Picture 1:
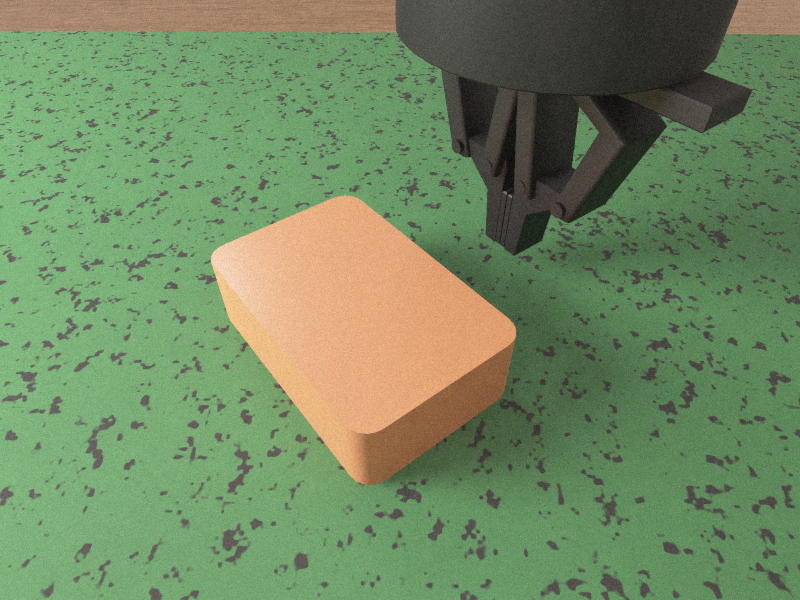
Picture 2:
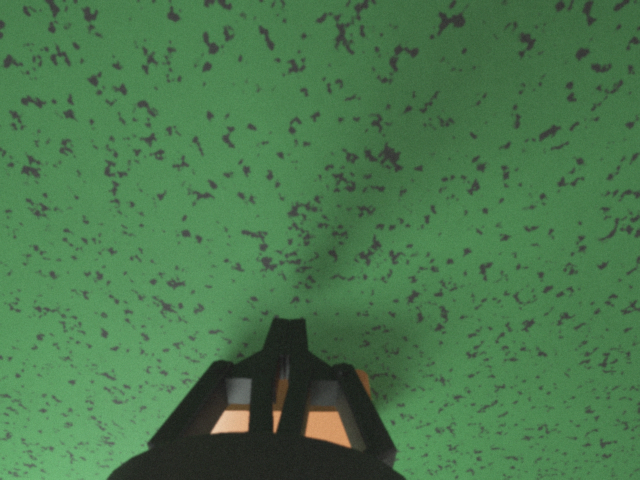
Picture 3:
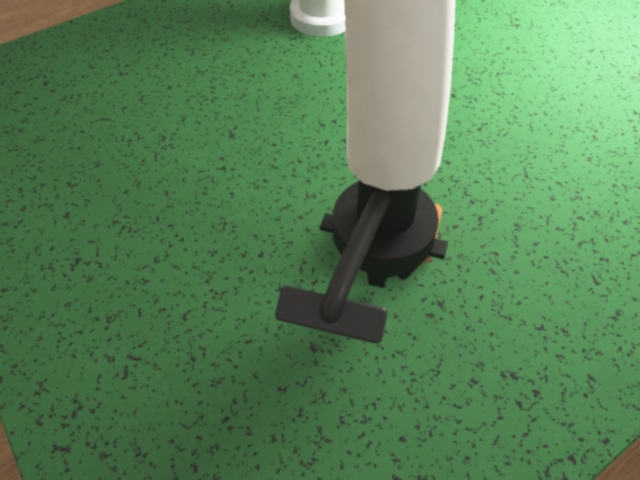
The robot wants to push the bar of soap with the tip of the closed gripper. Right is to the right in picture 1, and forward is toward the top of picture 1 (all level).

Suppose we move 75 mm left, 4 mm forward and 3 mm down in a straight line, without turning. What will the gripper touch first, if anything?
The bar of soap
